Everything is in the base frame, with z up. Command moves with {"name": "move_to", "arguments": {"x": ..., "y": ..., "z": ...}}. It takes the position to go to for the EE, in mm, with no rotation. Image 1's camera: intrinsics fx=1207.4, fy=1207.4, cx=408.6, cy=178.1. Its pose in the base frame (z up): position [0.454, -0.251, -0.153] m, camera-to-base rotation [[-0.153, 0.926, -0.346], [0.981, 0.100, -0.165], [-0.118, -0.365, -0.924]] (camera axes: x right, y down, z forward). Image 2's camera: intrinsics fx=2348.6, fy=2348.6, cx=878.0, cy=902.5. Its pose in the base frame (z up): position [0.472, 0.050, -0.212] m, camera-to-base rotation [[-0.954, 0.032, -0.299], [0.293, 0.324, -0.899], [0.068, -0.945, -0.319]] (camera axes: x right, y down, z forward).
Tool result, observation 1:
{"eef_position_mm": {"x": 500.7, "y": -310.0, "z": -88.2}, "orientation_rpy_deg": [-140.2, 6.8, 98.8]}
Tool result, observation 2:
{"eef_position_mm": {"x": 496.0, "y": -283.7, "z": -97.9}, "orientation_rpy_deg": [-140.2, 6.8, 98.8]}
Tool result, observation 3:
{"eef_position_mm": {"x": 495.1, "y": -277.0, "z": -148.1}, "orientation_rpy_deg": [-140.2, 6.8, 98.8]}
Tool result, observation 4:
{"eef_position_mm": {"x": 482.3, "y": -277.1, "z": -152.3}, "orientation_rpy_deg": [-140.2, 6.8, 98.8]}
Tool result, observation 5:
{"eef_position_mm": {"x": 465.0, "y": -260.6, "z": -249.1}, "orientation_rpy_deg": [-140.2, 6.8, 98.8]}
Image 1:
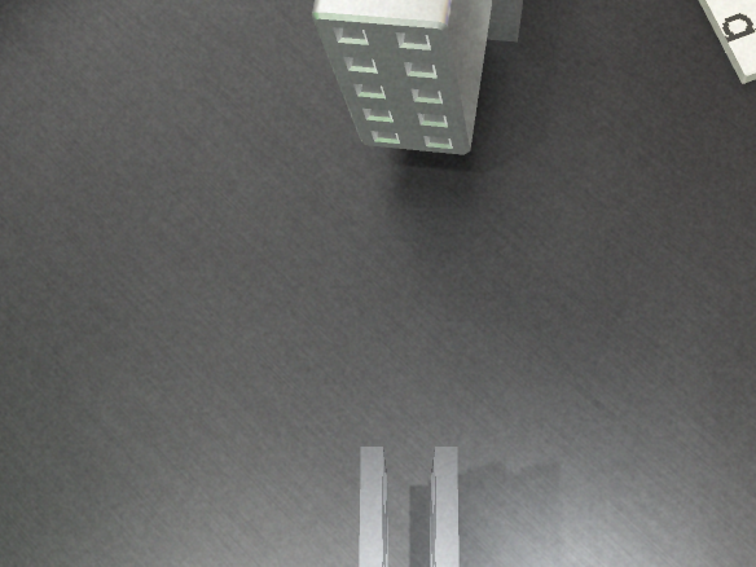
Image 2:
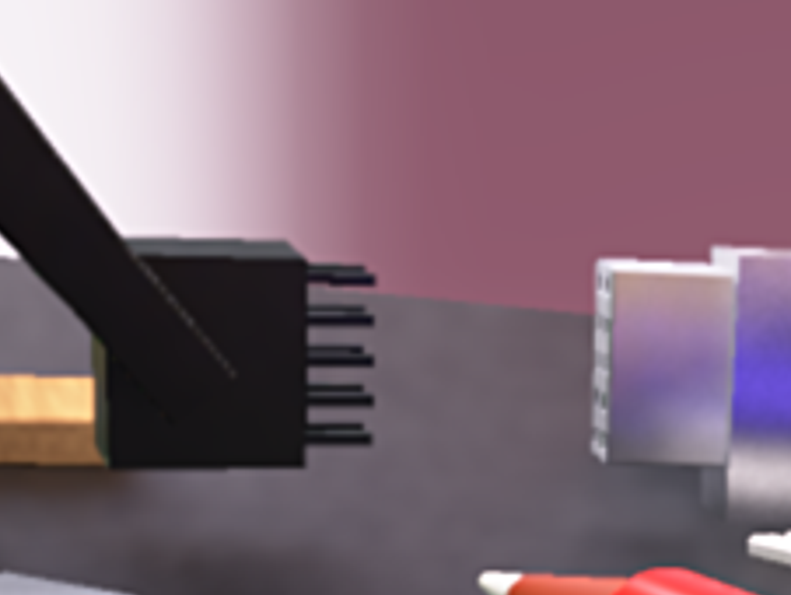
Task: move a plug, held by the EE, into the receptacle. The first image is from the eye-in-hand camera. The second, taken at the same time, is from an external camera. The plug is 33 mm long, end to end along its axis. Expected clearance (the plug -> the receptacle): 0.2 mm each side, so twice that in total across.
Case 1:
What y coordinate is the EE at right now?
-260.6
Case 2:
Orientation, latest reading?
[-140.2, 6.8, 98.8]
